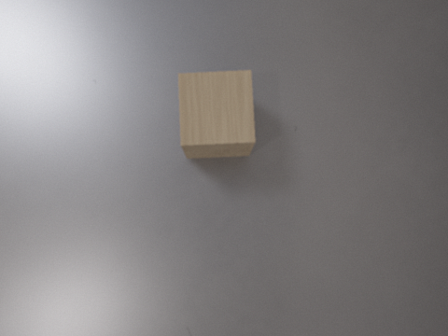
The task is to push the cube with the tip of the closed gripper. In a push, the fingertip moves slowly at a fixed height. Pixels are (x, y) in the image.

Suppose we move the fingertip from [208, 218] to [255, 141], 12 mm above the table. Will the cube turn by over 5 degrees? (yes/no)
yes
